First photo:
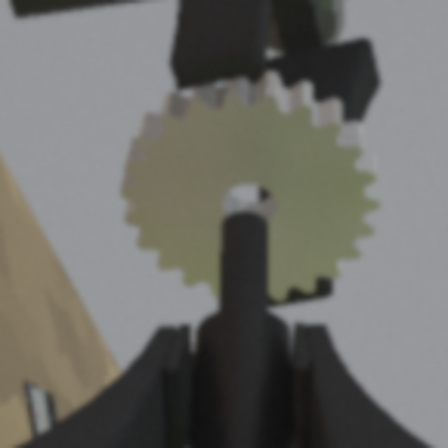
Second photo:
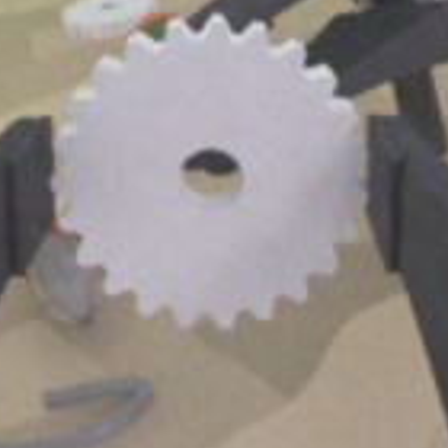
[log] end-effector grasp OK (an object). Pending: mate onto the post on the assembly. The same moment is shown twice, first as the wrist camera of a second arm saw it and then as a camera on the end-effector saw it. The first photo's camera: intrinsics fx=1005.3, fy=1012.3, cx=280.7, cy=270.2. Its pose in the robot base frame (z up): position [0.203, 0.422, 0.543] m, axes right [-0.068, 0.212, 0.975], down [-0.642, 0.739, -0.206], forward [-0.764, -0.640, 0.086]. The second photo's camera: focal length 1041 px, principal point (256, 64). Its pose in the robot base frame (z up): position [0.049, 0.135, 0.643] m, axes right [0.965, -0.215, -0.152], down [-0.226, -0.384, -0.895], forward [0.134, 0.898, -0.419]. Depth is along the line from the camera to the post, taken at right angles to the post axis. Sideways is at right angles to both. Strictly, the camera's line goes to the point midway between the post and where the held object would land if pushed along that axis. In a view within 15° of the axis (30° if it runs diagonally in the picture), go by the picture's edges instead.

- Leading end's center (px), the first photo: (249, 206)
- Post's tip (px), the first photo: (245, 221)
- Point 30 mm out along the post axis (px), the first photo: (246, 114)
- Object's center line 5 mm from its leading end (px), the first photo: (251, 190)
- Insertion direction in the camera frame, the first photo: [0.01, 0.76, -0.64]
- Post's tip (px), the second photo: (222, 154)
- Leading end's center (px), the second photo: (211, 165)
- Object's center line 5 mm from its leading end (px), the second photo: (211, 174)
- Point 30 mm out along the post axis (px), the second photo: (253, 212)
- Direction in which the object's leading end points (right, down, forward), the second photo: [-0.02, -0.19, 0.98]
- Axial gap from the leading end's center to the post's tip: 6.4 mm
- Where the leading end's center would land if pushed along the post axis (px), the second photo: (206, 154)
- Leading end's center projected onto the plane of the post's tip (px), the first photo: (249, 230)

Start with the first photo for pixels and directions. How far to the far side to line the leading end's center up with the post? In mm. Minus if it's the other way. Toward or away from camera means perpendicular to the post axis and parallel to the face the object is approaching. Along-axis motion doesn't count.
-2.7

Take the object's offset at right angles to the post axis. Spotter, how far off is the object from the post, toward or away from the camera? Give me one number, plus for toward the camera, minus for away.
-2.7 mm

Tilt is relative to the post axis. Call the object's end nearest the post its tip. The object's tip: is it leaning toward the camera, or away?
toward

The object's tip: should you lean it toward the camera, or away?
away

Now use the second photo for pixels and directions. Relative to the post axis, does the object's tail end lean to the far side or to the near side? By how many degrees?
Near side, 4 deg

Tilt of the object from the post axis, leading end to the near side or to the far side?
Far side
